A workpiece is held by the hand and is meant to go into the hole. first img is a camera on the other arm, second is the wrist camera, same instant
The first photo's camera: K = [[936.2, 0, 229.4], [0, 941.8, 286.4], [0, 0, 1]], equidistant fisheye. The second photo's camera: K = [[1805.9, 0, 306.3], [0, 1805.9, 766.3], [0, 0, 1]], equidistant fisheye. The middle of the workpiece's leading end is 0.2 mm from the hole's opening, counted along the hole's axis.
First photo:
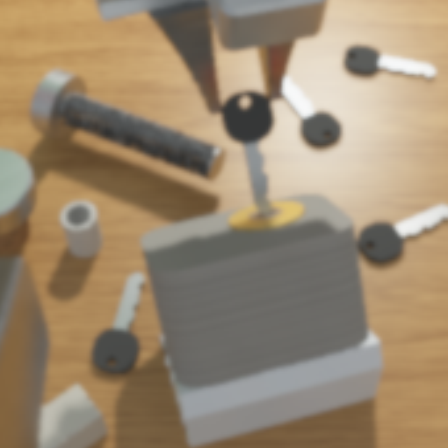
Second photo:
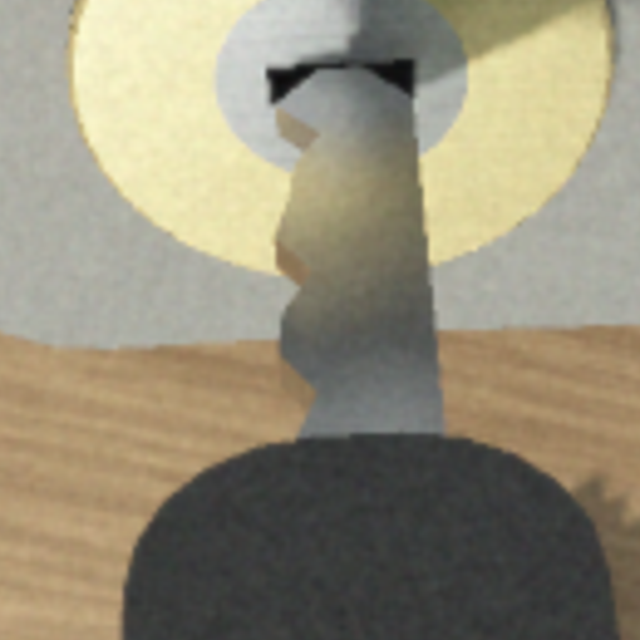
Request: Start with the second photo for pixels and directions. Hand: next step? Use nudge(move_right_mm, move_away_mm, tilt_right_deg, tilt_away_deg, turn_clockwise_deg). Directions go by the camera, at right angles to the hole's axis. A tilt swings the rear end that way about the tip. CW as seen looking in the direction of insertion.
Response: nudge(0.0, 0.0, 0, 0, 0)
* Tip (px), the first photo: (265, 213)
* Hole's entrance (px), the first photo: (265, 213)
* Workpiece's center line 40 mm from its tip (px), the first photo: (245, 105)
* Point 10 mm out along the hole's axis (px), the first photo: (261, 187)
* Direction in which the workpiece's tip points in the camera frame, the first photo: [0.19, 0.91, 0.36]
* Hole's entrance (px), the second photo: (341, 81)
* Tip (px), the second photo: (341, 83)
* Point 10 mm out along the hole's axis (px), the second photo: (347, 201)
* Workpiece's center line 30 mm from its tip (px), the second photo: (363, 518)
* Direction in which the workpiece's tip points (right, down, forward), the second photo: [-0.02, -0.83, 0.55]
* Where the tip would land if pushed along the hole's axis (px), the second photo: (341, 81)
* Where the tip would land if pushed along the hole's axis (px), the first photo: (265, 213)
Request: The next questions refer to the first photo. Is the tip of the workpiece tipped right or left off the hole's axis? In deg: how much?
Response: 0°
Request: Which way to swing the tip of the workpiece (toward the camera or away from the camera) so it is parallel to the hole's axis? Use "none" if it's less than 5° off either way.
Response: none
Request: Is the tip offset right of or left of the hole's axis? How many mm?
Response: 0.0 mm
